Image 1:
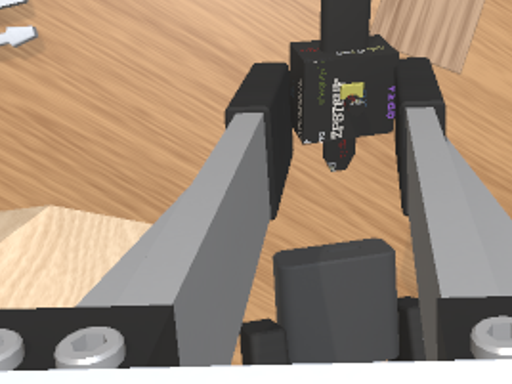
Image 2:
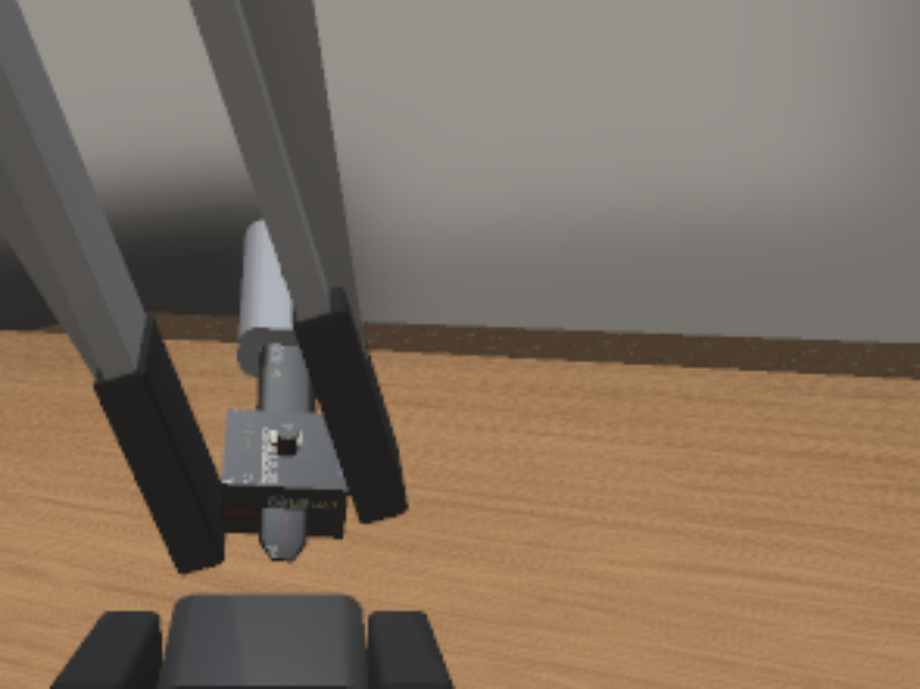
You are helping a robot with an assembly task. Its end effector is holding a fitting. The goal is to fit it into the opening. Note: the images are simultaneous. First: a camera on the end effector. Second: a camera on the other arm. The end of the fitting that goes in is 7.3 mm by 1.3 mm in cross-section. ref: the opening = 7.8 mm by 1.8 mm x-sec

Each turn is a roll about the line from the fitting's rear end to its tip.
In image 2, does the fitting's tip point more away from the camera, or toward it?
toward

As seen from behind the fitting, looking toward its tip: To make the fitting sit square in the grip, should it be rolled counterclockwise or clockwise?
clockwise

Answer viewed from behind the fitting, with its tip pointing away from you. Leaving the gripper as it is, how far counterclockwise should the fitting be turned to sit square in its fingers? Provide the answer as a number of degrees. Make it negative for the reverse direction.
-21
